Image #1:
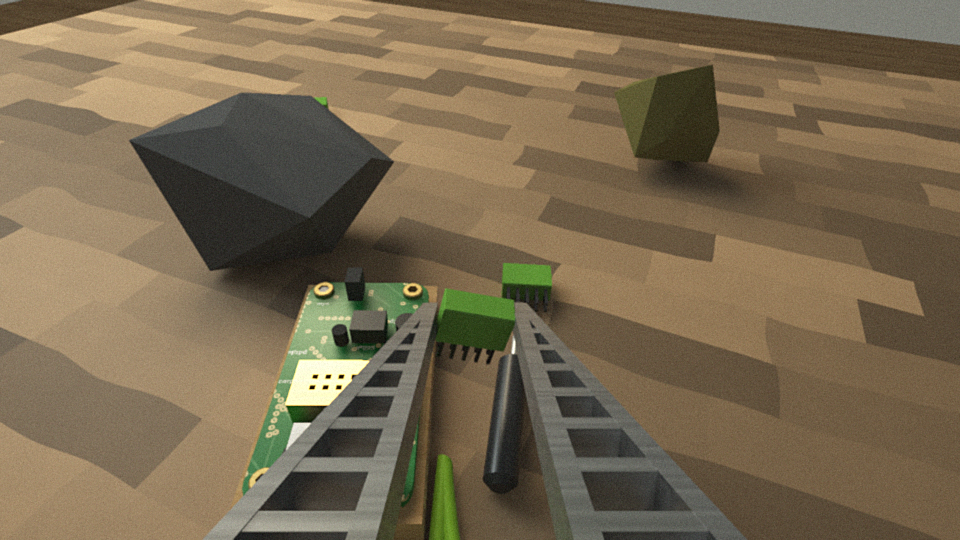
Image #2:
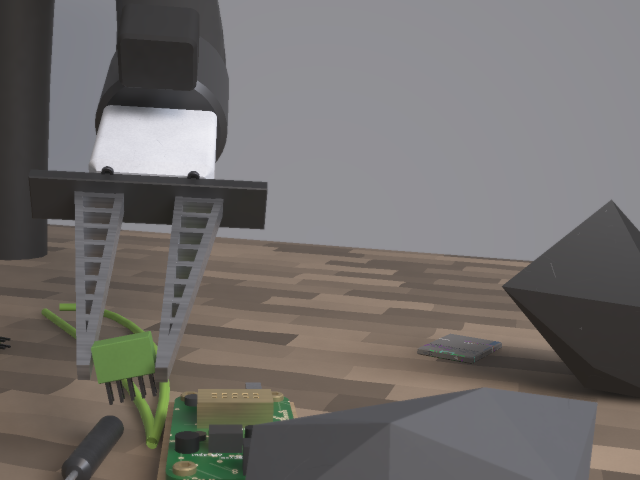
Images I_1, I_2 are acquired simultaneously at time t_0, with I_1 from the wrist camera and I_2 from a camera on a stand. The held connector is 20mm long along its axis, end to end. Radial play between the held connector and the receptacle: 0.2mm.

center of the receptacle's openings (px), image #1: (340, 381)
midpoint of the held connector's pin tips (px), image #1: (463, 354)
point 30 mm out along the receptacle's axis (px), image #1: (320, 301)
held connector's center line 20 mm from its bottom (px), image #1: (480, 304)
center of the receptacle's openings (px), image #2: (235, 395)
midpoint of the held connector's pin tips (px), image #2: (133, 398)
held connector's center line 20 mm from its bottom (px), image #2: (121, 339)
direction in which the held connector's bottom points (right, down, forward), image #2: [0.17, 0.97, 0.15]
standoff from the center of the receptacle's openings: 1.7 mm
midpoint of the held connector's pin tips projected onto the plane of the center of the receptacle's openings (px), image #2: (133, 403)
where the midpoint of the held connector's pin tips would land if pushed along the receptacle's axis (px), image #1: (463, 358)
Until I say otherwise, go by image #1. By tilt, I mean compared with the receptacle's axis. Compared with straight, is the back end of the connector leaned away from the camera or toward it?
Toward the camera
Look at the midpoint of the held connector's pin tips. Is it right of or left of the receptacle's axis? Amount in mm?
right, 34.0 mm
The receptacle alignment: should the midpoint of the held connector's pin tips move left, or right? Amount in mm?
left, 34.0 mm
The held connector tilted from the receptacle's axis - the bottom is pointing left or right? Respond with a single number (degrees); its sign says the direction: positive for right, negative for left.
-11.6
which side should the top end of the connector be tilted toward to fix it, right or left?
left
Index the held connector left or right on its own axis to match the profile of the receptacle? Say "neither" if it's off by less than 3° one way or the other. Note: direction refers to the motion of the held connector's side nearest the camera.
neither
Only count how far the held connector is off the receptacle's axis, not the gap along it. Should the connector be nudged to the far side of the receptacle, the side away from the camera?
No
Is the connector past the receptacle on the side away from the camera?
Yes
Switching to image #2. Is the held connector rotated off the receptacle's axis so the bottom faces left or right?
right
